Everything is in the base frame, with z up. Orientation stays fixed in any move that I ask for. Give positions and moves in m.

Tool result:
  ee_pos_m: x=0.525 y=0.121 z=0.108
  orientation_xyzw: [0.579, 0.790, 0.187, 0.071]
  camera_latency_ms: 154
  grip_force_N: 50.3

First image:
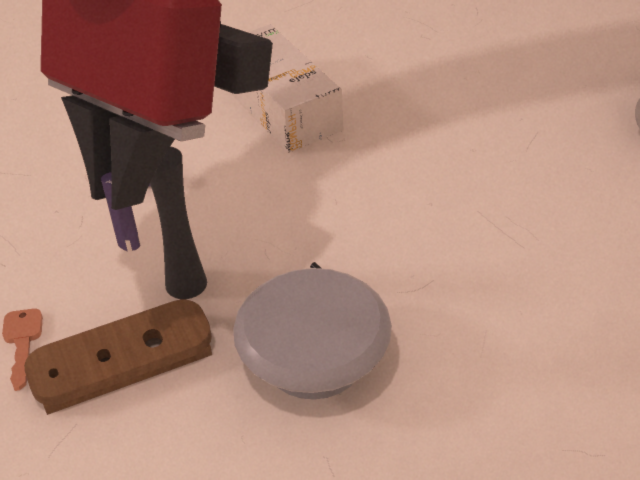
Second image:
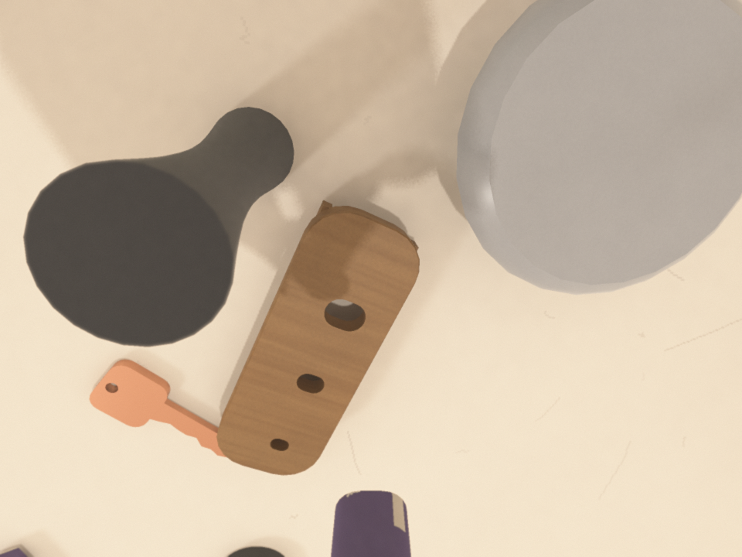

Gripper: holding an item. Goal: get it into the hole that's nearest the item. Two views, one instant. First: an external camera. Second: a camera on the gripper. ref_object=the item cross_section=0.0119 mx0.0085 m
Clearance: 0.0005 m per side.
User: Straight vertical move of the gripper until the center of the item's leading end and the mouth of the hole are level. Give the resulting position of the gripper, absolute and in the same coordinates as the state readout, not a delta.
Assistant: x=0.525 y=0.121 z=0.039
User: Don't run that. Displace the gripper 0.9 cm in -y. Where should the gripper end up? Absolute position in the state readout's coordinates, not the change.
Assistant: x=0.525 y=0.112 z=0.108
